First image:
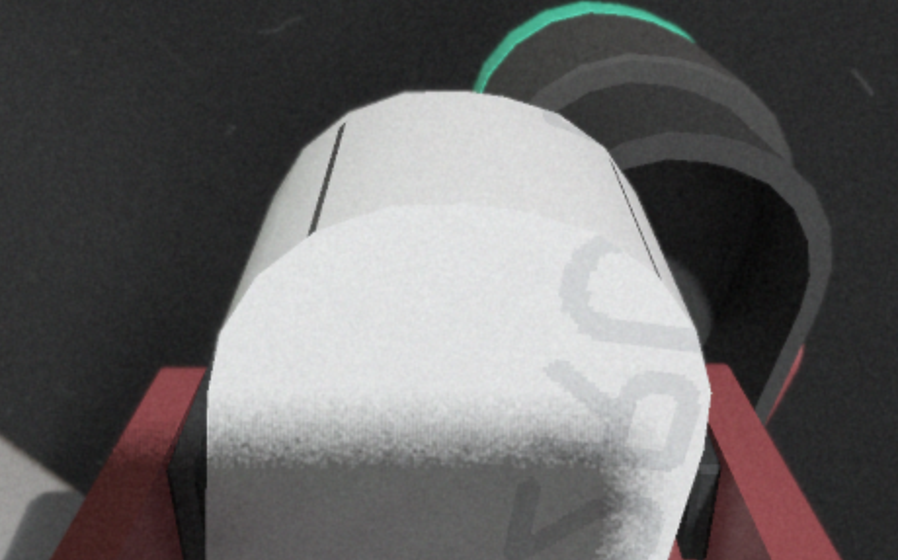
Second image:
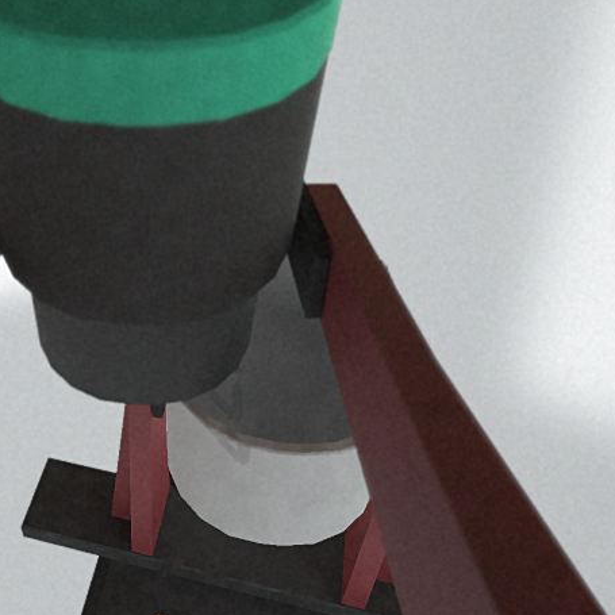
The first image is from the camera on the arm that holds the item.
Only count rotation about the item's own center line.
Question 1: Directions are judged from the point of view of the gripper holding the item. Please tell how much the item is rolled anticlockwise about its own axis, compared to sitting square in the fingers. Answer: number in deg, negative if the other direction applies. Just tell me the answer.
-8
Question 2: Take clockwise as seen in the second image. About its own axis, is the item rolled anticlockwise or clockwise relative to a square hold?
anticlockwise
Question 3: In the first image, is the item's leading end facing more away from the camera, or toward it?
away
